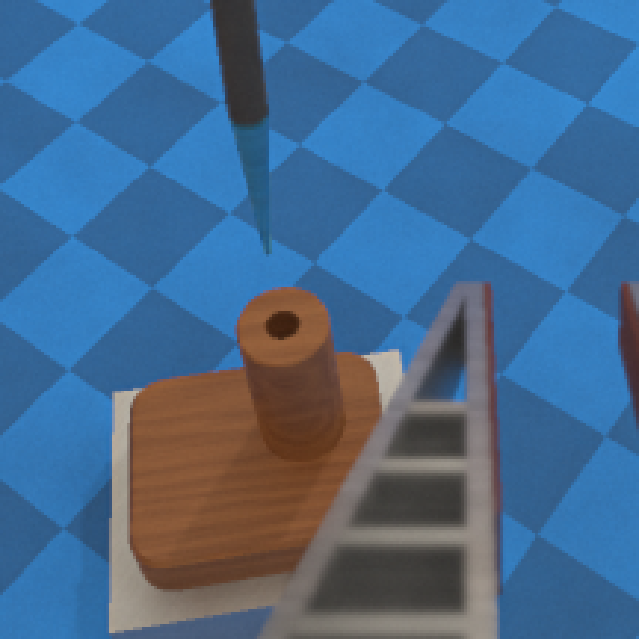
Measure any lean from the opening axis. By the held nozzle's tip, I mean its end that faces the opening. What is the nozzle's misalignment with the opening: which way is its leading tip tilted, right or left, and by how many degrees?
Left, 3 degrees
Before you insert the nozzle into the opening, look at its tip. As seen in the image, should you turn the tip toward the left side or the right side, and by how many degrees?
The right side, 3 degrees
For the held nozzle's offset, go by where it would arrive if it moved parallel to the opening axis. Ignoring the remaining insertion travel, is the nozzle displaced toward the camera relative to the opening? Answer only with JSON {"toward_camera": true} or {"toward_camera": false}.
{"toward_camera": true}
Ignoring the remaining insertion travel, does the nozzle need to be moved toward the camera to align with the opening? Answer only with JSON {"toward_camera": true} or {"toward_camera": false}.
{"toward_camera": false}
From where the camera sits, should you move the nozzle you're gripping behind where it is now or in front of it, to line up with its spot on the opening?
Behind
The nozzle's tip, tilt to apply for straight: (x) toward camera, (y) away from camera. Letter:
y
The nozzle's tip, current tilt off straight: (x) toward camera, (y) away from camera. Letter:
x
